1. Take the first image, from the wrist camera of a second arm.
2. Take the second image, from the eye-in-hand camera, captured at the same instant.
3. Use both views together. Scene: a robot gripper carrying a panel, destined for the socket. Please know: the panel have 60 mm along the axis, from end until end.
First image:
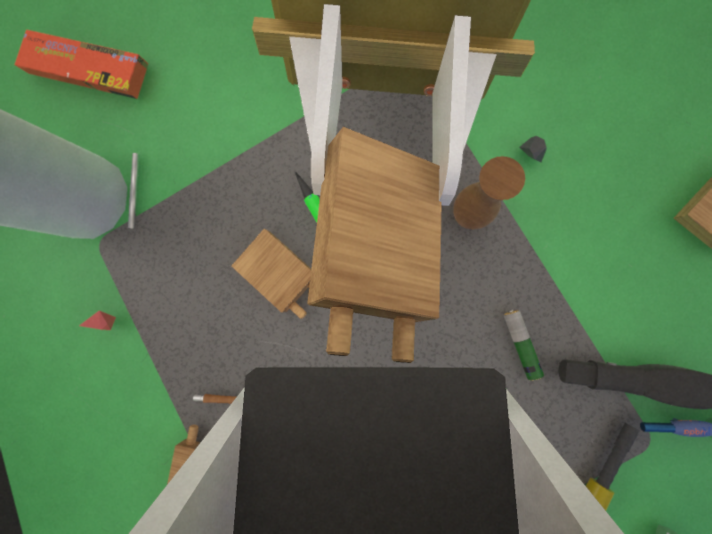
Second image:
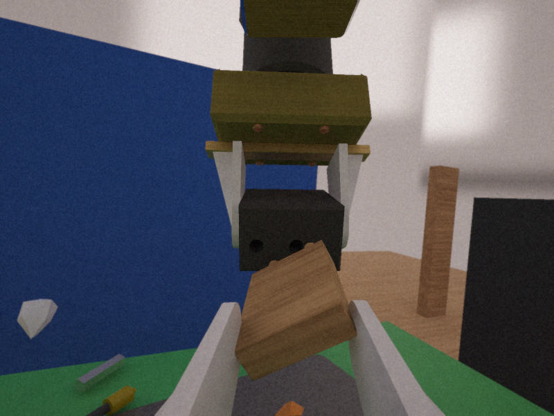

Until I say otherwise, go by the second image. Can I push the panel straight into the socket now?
No. Tilt the panel's tail end 4° right, pivoting on its tip. Turn it 30° clockwise, as seen from its tail end. Shift the panel 6.8 mm left and 5.7 mm to the near side. Then guide it straight in.
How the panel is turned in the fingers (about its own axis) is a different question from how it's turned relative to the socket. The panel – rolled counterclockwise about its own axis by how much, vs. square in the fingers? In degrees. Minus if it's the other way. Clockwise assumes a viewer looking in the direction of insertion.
27
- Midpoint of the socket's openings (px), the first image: (402, 367)
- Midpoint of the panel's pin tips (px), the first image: (371, 358)
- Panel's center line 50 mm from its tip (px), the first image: (383, 187)
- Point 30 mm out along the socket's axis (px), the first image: (399, 251)
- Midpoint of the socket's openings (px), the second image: (276, 246)
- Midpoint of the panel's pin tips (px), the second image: (292, 256)
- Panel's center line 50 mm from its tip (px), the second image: (294, 321)
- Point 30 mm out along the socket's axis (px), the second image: (278, 273)
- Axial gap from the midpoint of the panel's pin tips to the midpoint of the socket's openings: 2.1 mm
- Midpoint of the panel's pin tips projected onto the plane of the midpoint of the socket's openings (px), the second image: (292, 255)
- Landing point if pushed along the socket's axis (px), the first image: (371, 367)
